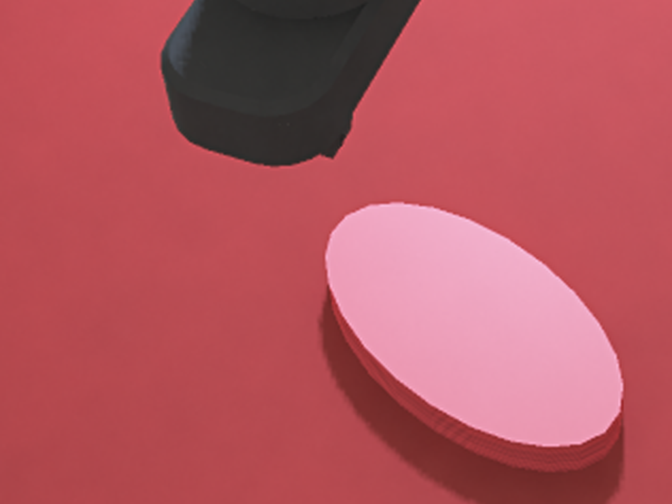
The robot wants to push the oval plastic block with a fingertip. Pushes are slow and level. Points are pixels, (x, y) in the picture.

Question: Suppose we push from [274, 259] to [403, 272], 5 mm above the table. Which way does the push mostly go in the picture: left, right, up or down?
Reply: right

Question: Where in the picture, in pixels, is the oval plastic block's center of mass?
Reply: [471, 332]

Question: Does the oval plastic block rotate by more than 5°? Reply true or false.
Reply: true
